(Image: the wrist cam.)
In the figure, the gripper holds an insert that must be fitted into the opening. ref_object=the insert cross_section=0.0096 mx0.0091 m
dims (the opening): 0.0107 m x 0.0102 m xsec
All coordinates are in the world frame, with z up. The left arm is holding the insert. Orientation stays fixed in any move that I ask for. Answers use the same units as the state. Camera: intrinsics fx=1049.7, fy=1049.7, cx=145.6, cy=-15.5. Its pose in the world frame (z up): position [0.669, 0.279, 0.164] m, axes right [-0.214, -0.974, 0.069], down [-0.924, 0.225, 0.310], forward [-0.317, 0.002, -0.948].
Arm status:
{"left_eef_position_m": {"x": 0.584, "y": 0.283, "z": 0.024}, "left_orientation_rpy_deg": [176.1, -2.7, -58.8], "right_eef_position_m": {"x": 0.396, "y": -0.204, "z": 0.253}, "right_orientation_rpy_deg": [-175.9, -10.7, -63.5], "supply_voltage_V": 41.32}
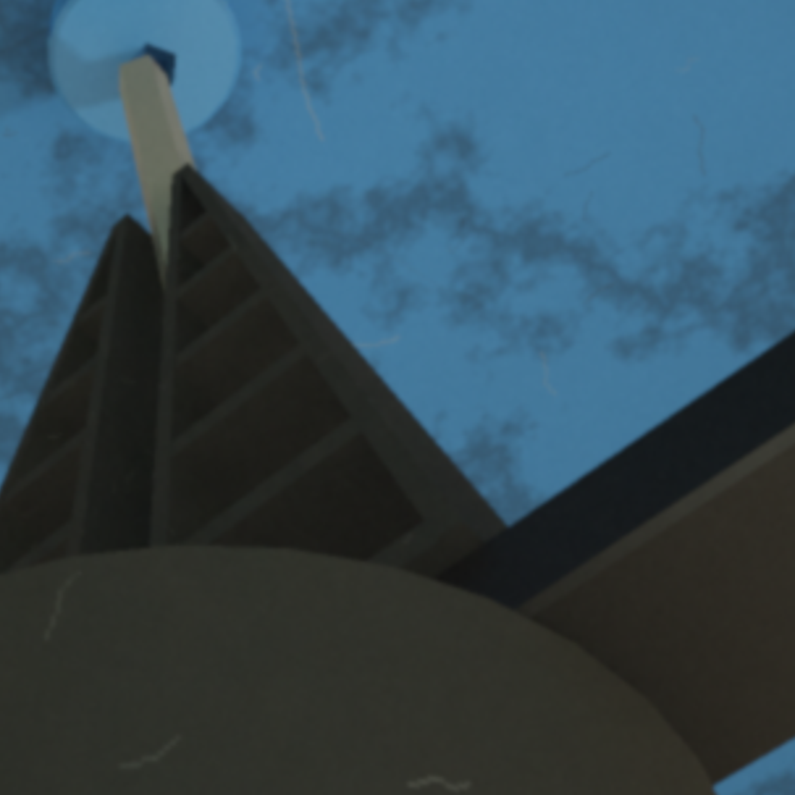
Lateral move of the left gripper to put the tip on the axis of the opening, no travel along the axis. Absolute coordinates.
{"x": 0.584, "y": 0.280, "z": 0.024}
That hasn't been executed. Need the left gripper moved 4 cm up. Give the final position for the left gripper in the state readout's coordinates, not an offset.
{"x": 0.584, "y": 0.283, "z": 0.064}
